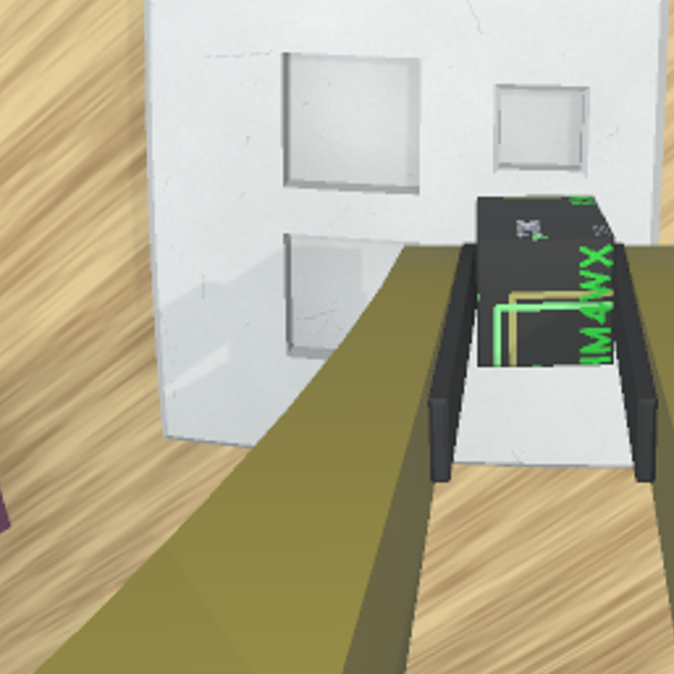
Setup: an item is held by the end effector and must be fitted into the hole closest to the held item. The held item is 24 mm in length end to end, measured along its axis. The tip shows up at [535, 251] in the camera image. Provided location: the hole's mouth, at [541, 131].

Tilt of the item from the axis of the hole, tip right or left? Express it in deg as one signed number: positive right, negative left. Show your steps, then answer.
Tip at [535, 251]
20 mm back along its center line: [543, 293]
If it were straight, that would be at [533, 308]
The difference has a component of 9.9 px right
At about 9.1 px/mm, that's 9.9 / 9.1 = 1.1 mm
Its tail end leans asin(1.1 / 20) = 3° that way, so its tip points left
Final answer: -3

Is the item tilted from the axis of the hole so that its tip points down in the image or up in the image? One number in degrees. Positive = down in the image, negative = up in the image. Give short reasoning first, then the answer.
Tip at [535, 251]
20 mm back along its center line: [543, 293]
If it were straight, that would be at [533, 308]
The difference has a component of 13.9 px up in the image
At about 8.31 px/mm, that's 13.9 / 8.31 = 1.7 mm
Its tail end leans asin(1.7 / 20) = 5° that way, so its tip points down in the image
Final answer: 5

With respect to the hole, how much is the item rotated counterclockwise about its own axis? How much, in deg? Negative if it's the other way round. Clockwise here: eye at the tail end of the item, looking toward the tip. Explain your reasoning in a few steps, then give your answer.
Across its tip, its midline runs from [477, 251] to [592, 250]
Matched to the hole, that would run from [477, 250] to [592, 252]
So it's rolled about 2° counterclockwise
Final answer: 2

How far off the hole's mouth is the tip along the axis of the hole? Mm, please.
Unclear from nearly end-on: about 69 to 92 mm. A look from the side would settle it.

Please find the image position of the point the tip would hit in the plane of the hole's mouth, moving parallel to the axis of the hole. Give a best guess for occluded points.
[537, 128]
